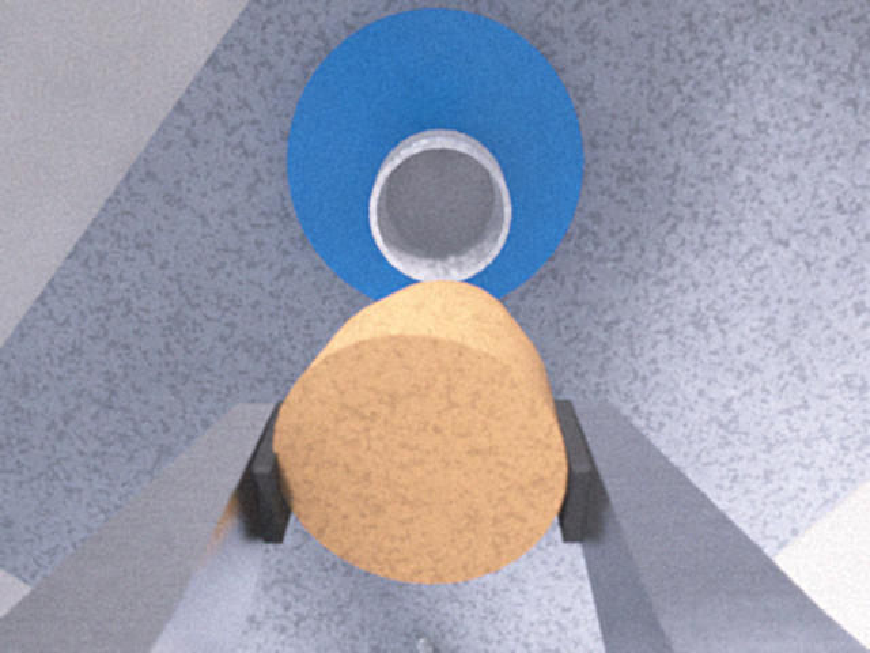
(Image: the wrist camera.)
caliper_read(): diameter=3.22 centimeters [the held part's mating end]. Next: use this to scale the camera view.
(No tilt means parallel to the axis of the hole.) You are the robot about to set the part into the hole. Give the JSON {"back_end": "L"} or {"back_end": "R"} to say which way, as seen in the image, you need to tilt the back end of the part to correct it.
{"back_end": "R"}
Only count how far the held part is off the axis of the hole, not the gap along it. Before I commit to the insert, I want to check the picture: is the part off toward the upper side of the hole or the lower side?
It's off toward the lower side in the picture.
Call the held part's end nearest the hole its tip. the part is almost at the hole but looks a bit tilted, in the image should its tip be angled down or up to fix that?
its tip should be angled down.
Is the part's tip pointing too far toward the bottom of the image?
No
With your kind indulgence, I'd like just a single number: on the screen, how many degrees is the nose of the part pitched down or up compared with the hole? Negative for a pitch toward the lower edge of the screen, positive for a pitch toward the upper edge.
+5.4°
